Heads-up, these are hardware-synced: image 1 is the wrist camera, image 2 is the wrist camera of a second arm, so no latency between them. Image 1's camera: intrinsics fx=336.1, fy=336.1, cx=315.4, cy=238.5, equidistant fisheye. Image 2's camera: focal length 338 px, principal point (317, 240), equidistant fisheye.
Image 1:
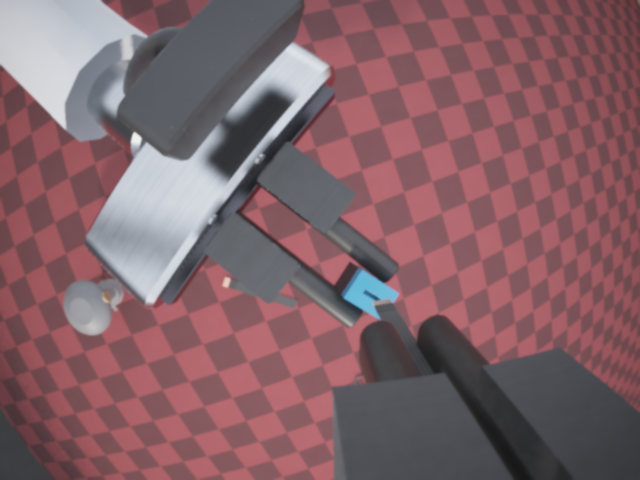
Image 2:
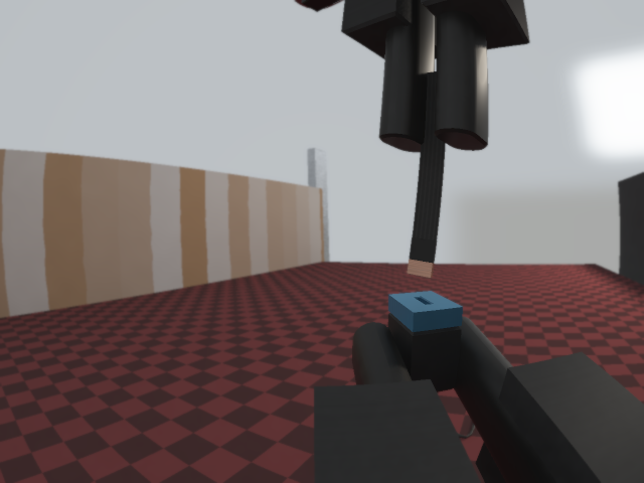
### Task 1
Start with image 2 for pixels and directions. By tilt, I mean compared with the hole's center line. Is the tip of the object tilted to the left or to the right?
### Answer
The tip is tilted to the left.

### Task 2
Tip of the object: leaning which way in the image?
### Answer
Left

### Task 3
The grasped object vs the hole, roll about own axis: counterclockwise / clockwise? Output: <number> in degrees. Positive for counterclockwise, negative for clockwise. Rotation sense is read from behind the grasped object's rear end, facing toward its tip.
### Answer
41

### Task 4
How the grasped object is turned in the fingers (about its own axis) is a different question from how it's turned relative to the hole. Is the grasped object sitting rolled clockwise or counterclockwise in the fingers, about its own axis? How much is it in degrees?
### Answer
Counterclockwise, 5°

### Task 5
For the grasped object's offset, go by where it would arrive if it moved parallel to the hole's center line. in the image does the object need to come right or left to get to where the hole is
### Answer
right

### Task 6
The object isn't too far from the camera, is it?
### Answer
Yes, it is.

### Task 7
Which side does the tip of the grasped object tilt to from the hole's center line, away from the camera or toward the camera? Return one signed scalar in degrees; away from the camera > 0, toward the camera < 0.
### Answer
-3
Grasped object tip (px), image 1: (381, 301)
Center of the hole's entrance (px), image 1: (372, 295)
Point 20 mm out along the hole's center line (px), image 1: (387, 309)
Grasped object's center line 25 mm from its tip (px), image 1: (397, 330)
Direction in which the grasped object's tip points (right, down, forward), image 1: [-0.05, -0.22, 0.98]
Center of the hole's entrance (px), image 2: (423, 300)
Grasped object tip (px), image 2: (419, 275)
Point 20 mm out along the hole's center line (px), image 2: (423, 226)
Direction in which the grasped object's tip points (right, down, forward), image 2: [-0.11, 0.99, 0.05]
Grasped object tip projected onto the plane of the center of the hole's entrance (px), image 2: (418, 298)
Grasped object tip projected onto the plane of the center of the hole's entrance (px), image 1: (376, 297)

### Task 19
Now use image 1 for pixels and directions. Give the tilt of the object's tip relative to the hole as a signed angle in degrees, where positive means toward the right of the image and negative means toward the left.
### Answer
+4°
